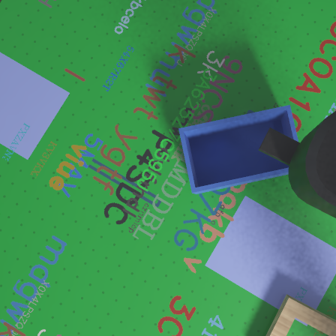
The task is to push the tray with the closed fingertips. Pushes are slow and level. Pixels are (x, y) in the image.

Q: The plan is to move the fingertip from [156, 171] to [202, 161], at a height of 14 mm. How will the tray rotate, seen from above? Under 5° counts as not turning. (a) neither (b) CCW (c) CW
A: a
